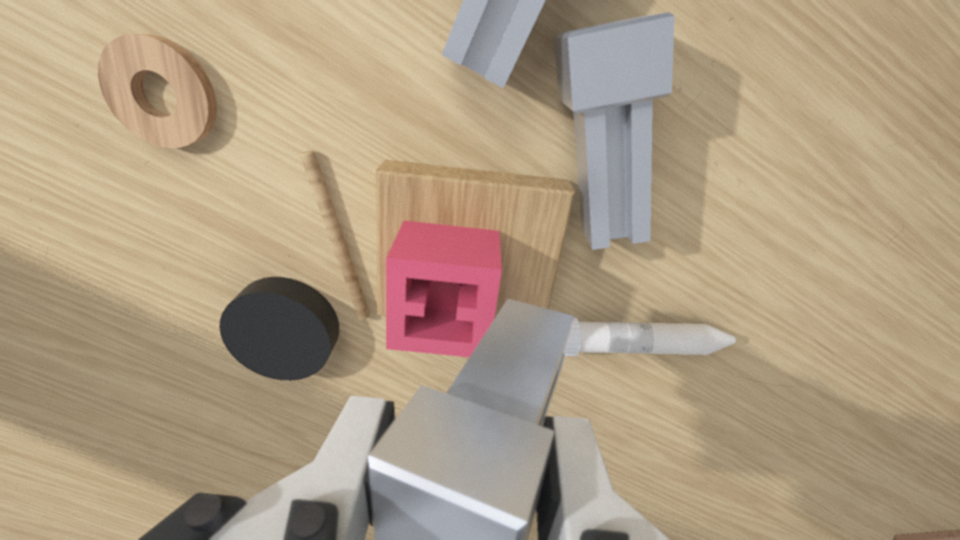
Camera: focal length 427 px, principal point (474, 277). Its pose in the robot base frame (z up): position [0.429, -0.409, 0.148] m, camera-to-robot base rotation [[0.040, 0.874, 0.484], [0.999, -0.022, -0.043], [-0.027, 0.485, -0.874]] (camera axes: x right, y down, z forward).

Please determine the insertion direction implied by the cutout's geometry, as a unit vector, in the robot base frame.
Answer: [0.00, 0.00, -1.00]

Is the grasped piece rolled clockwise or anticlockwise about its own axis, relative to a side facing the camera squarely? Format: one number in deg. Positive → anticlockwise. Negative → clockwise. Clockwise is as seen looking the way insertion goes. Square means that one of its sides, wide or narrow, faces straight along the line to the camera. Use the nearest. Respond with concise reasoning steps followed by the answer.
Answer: Across its tip, its midline runs from (504, 325) to (567, 343)
Square to the camera, that would run from (505, 320) to (565, 349)
So it's rolled about 12° anticlockwise
=> 12

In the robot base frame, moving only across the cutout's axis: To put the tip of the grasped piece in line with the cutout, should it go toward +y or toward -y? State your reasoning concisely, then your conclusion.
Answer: Move to the right ≈ -27.3 mm, along [0.03, 1.00, 0.00]
Move away from the viewer ≈ -2.5 mm, along [1.00, -0.03, 0.00]
y: -27.3 × 1.0 + -2.5 × -0.03 = -27.2 mm
=> -y

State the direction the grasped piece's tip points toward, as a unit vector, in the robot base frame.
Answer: [0.05, 0.34, -0.94]

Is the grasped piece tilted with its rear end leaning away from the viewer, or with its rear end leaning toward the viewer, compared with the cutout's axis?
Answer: toward

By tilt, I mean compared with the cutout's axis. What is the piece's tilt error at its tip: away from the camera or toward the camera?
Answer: The tip is off by 2° away from the camera.

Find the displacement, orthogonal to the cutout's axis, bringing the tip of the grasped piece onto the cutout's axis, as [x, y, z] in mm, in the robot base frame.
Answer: [-3.3, -27.2, 0.0]

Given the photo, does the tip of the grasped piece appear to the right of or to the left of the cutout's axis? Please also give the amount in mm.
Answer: 27.3 mm right

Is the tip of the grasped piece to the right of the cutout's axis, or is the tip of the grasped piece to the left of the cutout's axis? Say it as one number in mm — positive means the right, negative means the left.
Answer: 27.3

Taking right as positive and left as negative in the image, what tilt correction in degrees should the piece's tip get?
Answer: -20°

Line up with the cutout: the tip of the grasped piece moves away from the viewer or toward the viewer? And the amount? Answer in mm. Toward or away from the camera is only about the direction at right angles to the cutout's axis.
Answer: 2.5 mm toward

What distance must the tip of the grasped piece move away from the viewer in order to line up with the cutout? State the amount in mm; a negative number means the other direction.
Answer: -2.5

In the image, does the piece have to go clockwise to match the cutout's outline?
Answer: Yes.

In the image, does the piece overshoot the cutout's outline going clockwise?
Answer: No.
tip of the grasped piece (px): (535, 334)
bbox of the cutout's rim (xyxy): [404, 277, 478, 343]
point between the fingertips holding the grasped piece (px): (467, 431)
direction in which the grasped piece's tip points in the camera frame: [0.37, -0.42, 0.83]
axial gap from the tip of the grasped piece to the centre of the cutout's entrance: 7.4 mm
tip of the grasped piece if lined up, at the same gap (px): (437, 326)
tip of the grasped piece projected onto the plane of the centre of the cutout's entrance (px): (532, 319)
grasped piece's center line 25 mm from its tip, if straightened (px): (545, 400)
